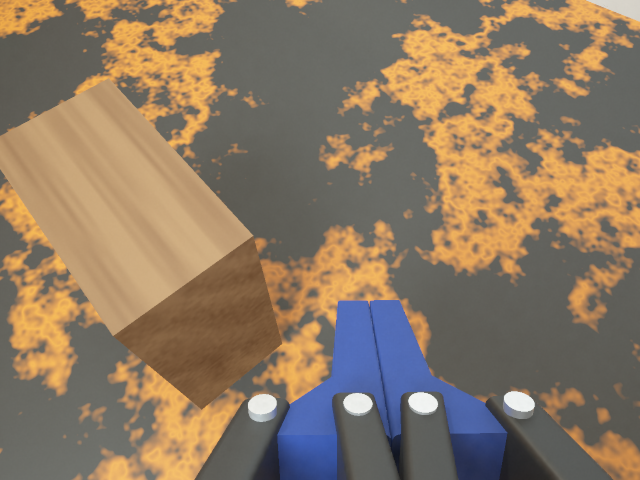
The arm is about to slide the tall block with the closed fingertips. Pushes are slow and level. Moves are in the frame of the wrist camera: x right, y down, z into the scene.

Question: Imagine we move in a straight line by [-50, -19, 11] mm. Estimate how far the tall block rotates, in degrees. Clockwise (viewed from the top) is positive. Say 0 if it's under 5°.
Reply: 0
